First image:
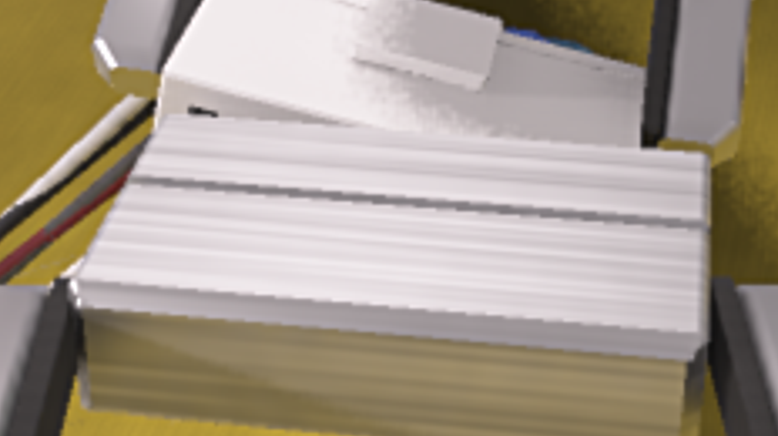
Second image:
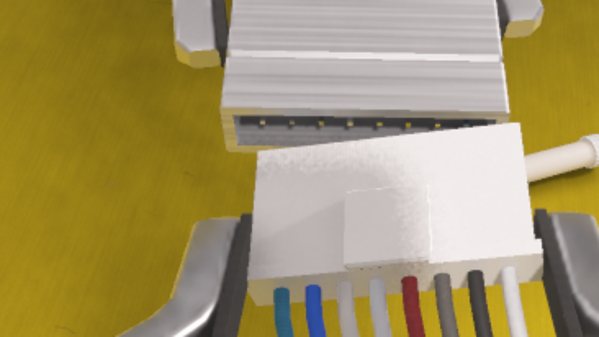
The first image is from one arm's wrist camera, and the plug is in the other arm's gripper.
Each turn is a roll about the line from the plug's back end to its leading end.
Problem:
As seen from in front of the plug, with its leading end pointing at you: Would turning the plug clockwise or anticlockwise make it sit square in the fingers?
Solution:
anticlockwise
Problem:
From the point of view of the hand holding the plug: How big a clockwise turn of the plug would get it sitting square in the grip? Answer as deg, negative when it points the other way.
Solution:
8
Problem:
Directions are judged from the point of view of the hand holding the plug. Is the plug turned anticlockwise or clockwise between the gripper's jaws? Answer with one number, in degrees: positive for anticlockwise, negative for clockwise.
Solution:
8
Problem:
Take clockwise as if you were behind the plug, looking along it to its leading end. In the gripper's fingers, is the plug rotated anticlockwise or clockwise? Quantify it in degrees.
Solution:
8° anticlockwise
